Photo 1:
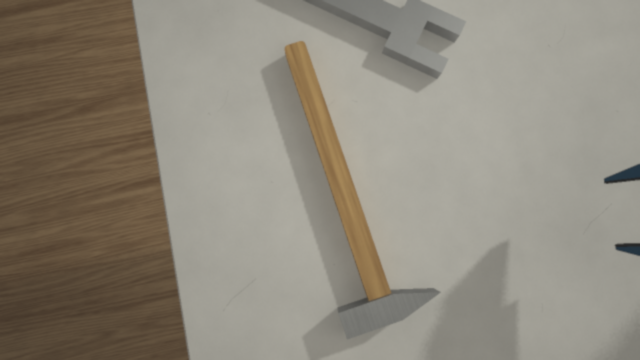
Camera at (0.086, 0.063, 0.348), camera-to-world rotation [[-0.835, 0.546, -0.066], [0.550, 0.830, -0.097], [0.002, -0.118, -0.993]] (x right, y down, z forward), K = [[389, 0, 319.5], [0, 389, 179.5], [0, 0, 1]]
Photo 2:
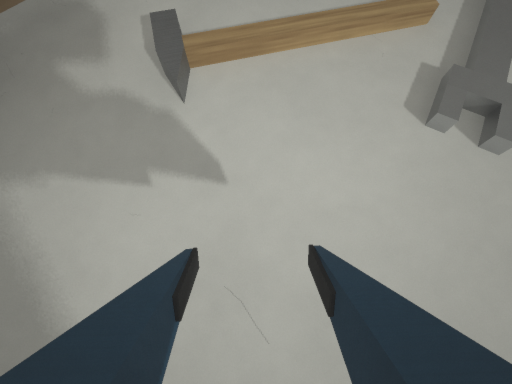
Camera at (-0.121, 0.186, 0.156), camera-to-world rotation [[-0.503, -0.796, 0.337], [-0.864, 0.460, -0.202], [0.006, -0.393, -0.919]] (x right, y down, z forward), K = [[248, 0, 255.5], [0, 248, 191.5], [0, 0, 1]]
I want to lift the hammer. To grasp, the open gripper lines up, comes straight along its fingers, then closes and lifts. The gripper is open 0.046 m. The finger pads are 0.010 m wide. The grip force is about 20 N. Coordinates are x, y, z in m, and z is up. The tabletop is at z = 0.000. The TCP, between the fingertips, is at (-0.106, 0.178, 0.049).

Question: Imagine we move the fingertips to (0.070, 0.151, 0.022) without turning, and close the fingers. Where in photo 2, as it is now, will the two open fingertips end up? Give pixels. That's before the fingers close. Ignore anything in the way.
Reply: (140, 45) and (199, 44)

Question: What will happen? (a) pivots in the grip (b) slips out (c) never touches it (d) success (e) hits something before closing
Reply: d
